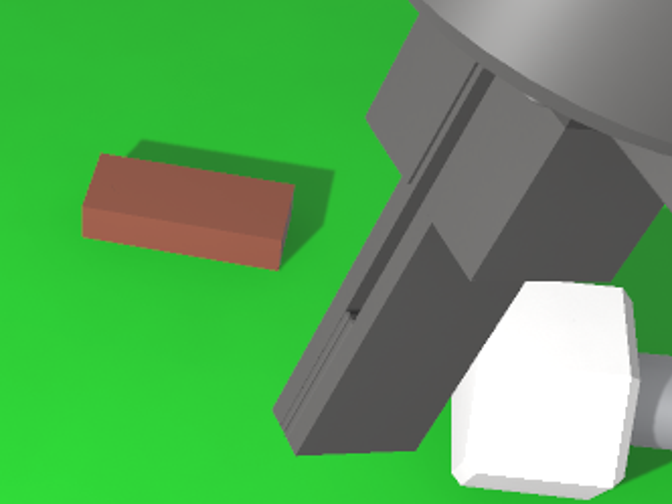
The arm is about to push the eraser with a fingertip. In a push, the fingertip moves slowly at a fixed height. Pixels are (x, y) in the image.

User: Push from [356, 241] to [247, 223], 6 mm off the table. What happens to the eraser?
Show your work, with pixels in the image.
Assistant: In the image, it goes mostly left.
The center of mass is at [188, 211].
The push's line passes through the center of mass.
Pushing left, through the center of mass, slides it with almost no turn.
Answer: It slides along with almost no turn.
